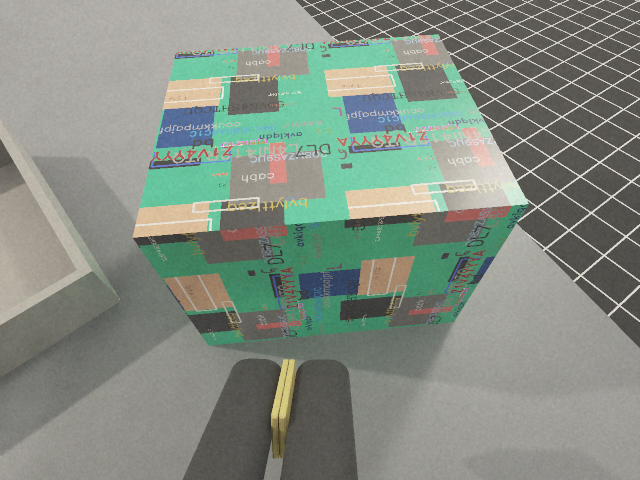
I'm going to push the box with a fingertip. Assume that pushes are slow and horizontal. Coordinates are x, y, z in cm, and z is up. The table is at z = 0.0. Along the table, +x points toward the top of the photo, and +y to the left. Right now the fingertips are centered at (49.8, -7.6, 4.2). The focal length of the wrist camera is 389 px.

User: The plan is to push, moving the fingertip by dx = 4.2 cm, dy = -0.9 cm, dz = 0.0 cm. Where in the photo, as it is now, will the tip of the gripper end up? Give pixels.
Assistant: (323, 239)

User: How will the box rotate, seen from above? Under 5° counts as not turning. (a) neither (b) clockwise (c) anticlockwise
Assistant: a

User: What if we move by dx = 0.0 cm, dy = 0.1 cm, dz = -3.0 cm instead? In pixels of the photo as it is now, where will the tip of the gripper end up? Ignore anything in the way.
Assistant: (294, 405)

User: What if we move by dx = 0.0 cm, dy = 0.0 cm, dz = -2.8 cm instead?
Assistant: (297, 403)

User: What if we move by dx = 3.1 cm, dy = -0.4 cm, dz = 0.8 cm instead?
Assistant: (306, 253)

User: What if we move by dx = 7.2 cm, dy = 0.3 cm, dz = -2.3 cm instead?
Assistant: (295, 212)
